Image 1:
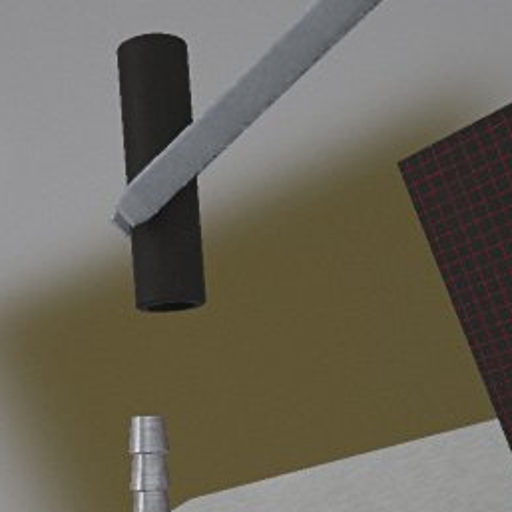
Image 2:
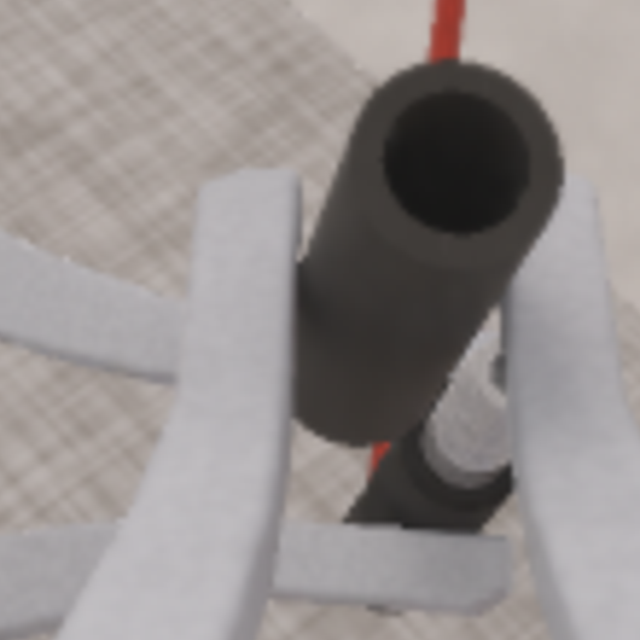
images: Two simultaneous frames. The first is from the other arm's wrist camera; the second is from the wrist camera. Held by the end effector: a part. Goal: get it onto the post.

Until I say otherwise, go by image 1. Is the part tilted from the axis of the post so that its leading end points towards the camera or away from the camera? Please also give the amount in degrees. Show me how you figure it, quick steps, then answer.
Leading end at (171, 306)
30 mm back along its center line: (152, 61)
If it were straight, that would be at (160, 57)
The difference has a component of 2.7 px away from the camera
At about 3.45 px/mm, that's 2.7 / 3.45 = 0.8 mm
Its rear end leans asin(0.8 / 30) = 2° that way, so its leading end points towards the camera
So: 2° towards
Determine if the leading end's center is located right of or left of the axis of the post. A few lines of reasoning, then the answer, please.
Leading end at (171, 306), post at (147, 416)
Gap along the axis ≈ 13.0 mm
Pushed straight on, it lands at (175, 413)
Its miss has a component of 27.8 px right
Scale that way ≈ 7.85 px/mm
Offset = 27.8 / 7.85 = 3.5 mm
So: Right
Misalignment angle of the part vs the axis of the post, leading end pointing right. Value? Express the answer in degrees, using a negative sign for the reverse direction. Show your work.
Leading end at (171, 306)
30 mm back along its center line: (152, 61)
If it were straight, that would be at (160, 57)
The difference has a component of 7.9 px left
At about 8.25 px/mm, that's 7.9 / 8.25 = 1.0 mm
Its rear end leans asin(1.0 / 30) = 2° that way, so its leading end points right
So: 2
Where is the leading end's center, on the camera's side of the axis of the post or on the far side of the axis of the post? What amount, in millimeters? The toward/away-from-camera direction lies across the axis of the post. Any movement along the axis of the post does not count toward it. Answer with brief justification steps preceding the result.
Image 1: leading end at (171, 306), post at (147, 416)
Image 2: leading end at (355, 361), post at (515, 372)
Let g be the gap along the axis, d the offset away from image 1's camera, and s the offset to the right in image 1
s ≈ 3.5 mm
In image 1 it looks 13.2 mm out along the axis: 1.0 g - 0.02 d = 13.2
In image 2 it looks -6.7 mm across the axis (right is positive): 0.87 d + 0.5 s = -6.7
Solving: g = 13.0 mm, d = -9.7 mm
So: 9.7 mm to the camera's side
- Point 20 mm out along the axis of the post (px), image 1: (141, 265)
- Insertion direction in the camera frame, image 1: [0.04, 1.00, 0.02]
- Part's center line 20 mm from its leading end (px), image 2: (414, 245)
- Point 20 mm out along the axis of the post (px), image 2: (578, 281)
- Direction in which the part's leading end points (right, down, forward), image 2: [-0.11, 0.46, 0.88]
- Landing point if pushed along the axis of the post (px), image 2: (332, 414)
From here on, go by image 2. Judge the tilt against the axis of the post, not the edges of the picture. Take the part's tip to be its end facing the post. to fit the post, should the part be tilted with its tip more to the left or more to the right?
right
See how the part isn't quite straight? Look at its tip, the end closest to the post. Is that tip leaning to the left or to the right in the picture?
Left
